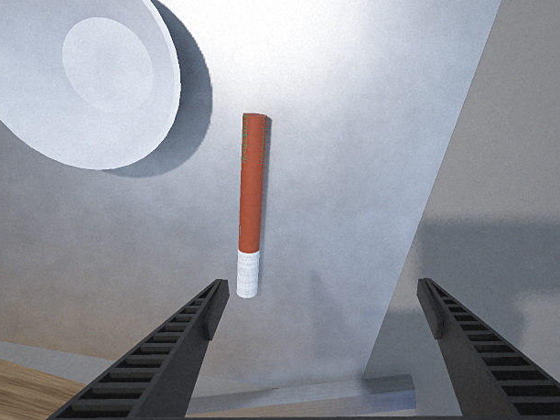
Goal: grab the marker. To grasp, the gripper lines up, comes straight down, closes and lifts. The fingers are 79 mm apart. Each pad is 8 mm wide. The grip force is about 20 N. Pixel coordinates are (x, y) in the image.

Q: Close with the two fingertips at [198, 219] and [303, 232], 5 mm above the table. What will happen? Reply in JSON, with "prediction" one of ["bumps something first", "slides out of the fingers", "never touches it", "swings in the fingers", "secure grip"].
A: {"prediction": "secure grip"}
